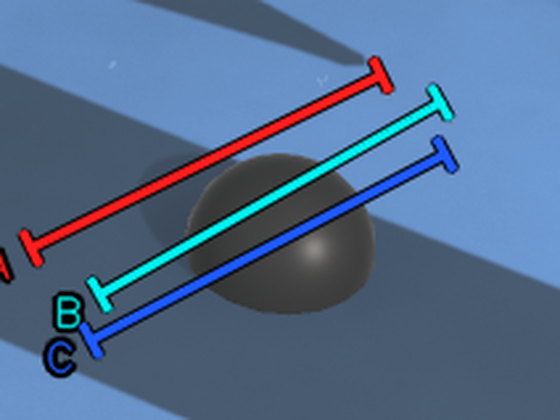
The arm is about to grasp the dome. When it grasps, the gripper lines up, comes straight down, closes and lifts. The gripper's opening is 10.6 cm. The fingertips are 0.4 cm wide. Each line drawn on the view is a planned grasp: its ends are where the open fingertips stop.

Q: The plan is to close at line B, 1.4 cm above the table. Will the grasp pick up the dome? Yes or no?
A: No
